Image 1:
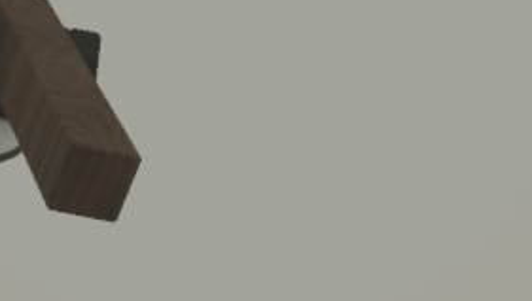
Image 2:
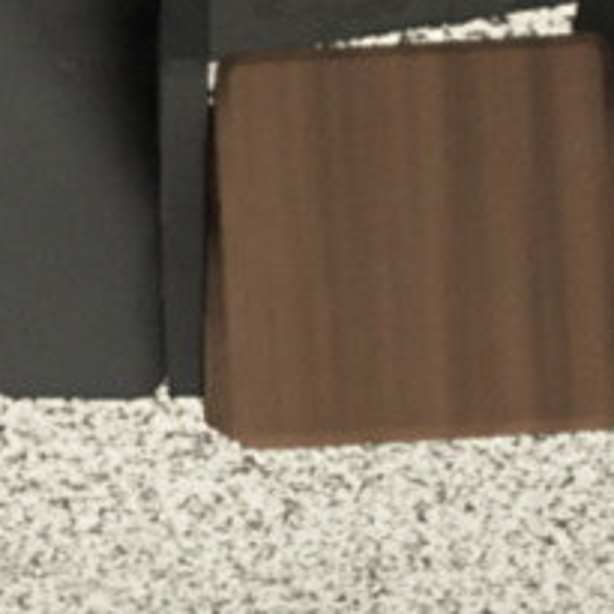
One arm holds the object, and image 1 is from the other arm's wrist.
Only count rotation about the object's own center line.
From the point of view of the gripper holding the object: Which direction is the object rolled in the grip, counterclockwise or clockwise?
counterclockwise
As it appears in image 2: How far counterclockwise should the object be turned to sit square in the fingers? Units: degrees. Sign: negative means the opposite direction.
-4
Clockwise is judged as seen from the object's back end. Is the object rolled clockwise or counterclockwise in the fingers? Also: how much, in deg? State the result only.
4° counterclockwise
